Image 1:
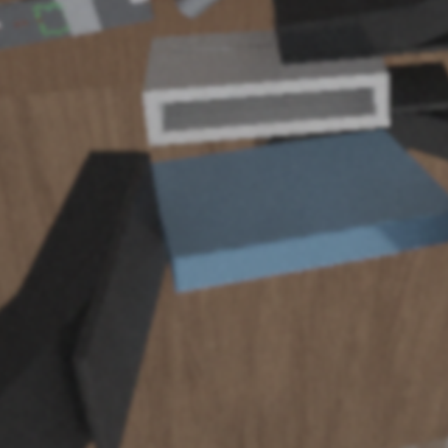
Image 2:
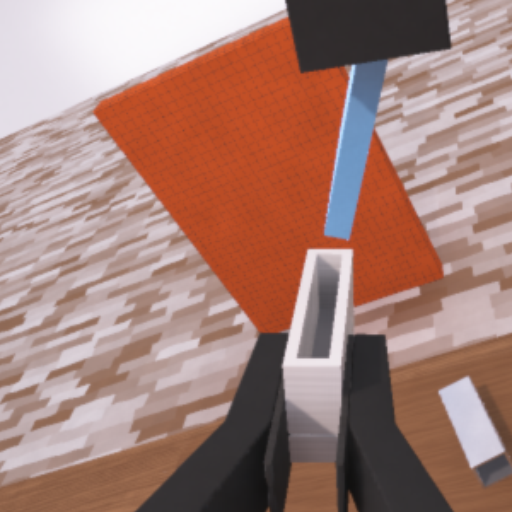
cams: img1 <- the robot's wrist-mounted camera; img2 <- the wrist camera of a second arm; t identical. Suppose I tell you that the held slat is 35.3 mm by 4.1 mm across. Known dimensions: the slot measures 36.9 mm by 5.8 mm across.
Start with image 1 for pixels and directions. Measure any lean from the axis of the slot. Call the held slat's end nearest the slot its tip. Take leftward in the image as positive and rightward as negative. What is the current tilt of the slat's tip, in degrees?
9.2°
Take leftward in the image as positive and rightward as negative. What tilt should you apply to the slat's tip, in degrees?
-9.2°
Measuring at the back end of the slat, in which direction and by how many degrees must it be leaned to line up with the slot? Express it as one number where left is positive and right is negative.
+9.2°
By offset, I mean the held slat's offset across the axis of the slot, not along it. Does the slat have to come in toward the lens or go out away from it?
out
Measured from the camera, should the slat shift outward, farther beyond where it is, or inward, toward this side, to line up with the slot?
Outward
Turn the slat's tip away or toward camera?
toward
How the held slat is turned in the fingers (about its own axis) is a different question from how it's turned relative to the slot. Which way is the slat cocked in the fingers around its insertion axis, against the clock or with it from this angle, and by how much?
Against the clock, 3.3°
